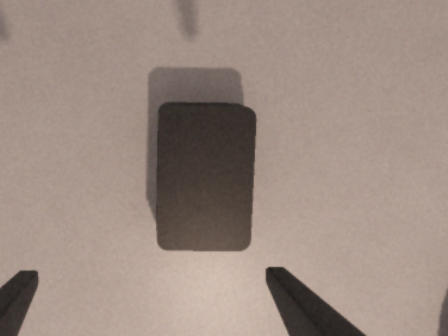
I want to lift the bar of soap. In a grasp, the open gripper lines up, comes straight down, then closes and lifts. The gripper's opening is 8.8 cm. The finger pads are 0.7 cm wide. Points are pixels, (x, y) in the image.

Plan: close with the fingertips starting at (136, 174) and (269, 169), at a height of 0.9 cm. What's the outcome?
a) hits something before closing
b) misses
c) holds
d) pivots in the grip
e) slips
c
